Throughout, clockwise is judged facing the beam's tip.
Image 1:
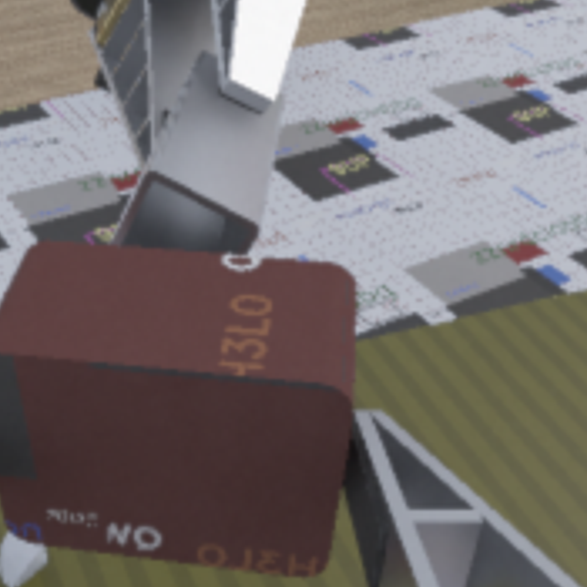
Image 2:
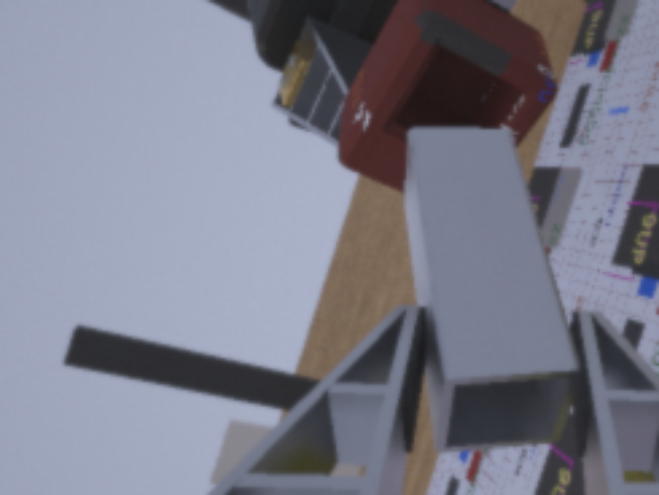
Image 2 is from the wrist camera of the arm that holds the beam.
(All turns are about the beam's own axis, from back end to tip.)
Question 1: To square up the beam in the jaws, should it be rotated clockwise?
Yes
